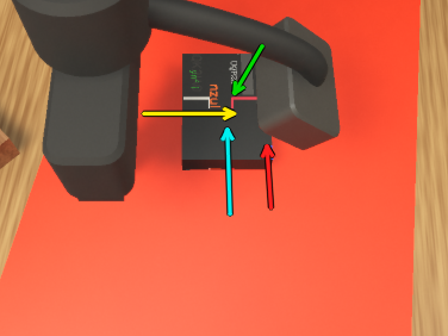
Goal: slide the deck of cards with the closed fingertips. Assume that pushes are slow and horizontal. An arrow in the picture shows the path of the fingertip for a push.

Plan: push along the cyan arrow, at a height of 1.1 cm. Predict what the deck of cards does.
It slides along with almost no turn.
